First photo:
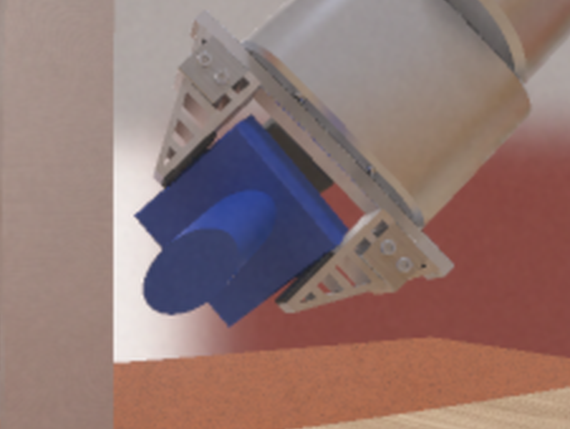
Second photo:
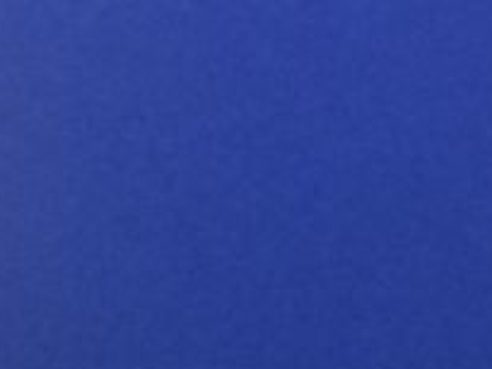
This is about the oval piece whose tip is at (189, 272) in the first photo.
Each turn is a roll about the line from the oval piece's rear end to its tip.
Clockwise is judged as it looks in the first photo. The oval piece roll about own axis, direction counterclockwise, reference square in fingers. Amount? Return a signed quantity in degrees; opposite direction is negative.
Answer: -4
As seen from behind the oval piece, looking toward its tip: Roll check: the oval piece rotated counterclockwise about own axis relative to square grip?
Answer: Yes
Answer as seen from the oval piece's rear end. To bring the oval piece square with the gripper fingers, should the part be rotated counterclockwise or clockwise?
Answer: Clockwise
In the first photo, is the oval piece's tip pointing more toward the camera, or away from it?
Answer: Toward
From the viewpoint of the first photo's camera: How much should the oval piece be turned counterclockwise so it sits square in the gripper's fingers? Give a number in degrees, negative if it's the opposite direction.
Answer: +4
